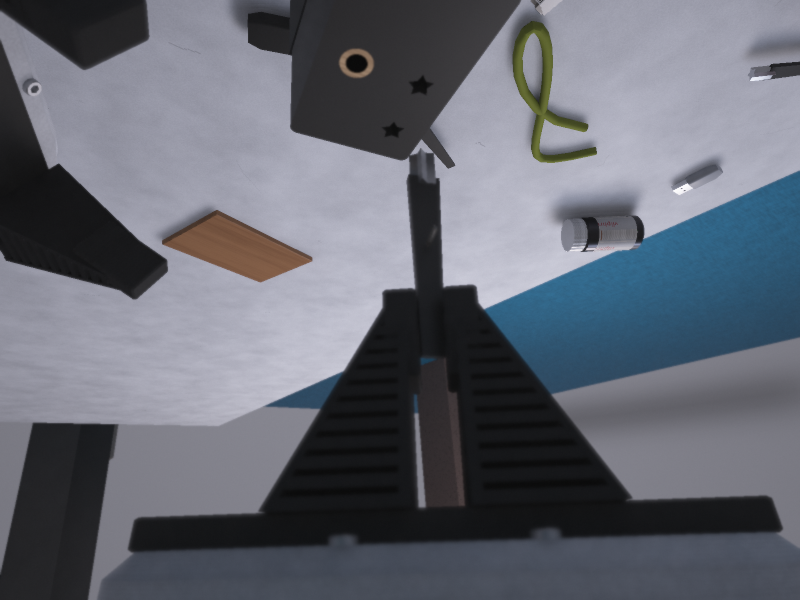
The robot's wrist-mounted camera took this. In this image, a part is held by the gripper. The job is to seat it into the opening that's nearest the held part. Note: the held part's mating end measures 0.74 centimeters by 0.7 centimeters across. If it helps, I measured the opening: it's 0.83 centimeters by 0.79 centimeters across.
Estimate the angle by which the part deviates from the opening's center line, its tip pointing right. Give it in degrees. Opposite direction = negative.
2
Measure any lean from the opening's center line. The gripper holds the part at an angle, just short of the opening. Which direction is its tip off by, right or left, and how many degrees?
Right, 2 degrees
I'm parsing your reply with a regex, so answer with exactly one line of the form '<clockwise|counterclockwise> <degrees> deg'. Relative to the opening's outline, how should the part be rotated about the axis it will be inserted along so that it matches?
clockwise 14 deg
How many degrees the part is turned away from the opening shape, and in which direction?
14° counterclockwise
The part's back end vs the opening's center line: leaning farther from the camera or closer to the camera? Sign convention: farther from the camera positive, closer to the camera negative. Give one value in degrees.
-6
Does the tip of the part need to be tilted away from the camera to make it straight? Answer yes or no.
no
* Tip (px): (421, 157)
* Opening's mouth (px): (420, 86)
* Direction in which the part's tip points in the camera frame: [-0.03, -0.89, 0.46]
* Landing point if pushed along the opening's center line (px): (414, 88)
